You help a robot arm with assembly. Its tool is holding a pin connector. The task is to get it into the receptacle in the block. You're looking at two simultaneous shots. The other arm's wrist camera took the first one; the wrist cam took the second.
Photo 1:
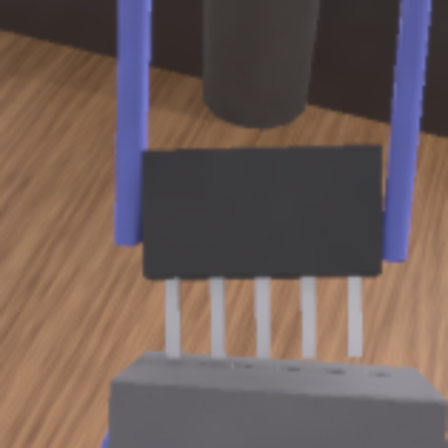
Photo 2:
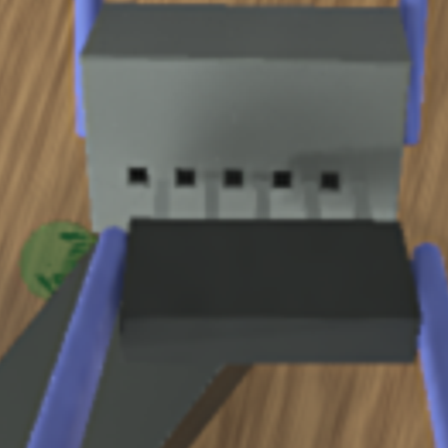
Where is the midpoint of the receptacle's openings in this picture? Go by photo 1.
[288, 368]
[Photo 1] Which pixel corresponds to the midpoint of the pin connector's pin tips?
[263, 357]
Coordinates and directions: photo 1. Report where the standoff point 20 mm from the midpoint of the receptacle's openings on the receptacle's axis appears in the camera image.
[295, 254]
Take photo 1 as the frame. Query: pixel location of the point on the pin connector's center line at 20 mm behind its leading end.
[262, 244]
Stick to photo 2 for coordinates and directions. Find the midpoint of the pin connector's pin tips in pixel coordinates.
[260, 186]
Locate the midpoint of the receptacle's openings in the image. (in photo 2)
[234, 179]
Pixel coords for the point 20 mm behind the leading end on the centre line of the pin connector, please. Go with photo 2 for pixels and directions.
[265, 265]
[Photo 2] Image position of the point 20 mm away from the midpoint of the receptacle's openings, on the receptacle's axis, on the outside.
[226, 245]
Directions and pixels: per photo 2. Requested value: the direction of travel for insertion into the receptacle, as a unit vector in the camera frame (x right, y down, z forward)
[0.07, -0.50, 0.86]
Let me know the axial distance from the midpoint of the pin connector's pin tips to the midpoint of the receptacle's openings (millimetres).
1.6 mm
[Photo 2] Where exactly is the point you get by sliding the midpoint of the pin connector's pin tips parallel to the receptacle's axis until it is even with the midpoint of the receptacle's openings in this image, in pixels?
[260, 181]
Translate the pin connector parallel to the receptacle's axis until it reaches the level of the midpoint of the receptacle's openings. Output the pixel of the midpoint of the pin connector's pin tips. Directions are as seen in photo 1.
[263, 366]
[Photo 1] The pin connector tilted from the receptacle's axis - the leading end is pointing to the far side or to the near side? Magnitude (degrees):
near side, 6°
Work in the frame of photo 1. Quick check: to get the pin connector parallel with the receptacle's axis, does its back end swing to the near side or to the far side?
near side
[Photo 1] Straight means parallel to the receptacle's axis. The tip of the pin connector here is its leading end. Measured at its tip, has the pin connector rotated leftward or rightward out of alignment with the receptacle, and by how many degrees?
Rightward, 4°
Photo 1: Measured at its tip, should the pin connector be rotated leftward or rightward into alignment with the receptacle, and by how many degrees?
Leftward, 4°
